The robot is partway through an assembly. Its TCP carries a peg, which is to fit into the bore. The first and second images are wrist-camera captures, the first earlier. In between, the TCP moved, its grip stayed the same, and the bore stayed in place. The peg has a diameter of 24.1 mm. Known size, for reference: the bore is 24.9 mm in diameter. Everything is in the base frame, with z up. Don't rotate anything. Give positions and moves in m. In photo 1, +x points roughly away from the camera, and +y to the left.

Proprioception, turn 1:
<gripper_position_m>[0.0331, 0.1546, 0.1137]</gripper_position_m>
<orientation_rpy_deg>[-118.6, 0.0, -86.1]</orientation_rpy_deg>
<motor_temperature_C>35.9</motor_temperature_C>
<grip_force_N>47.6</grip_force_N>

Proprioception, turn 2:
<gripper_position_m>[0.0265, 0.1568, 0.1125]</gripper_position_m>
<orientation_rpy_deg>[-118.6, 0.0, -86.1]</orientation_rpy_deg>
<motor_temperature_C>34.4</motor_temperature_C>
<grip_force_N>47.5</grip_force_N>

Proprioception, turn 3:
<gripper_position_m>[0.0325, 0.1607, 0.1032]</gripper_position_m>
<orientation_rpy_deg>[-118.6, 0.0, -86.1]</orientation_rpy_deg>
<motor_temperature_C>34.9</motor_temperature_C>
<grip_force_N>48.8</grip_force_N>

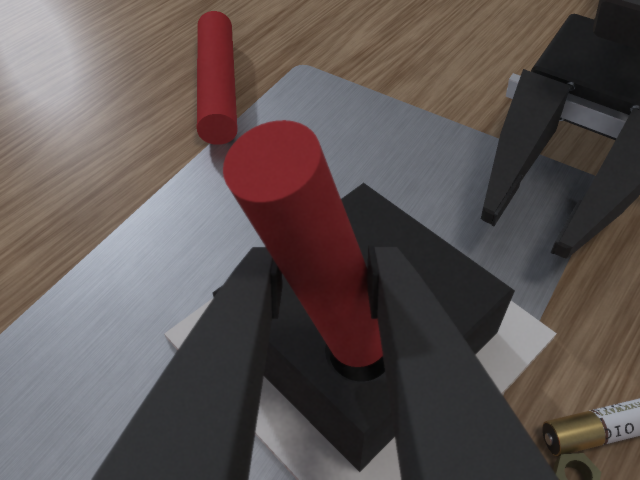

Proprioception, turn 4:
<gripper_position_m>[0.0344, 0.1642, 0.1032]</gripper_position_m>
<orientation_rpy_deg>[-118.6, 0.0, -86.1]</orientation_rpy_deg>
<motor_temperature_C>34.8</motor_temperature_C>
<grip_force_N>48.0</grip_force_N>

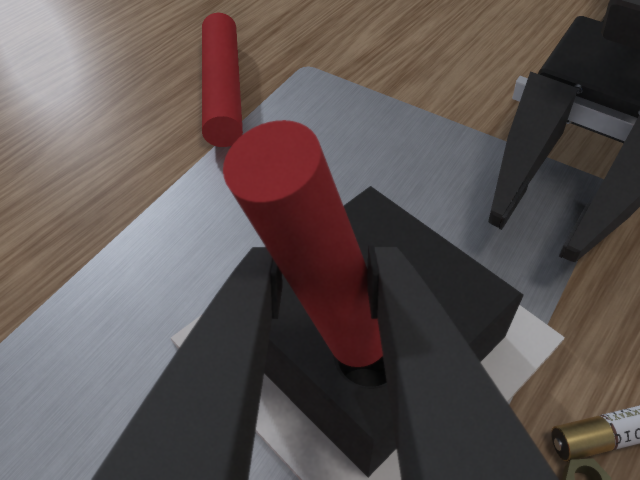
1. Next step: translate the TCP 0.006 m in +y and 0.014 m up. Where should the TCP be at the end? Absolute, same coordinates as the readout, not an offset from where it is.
[0.0344, 0.1702, 0.1172]
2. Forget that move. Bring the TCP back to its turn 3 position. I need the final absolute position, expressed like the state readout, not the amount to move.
[0.0325, 0.1607, 0.1032]
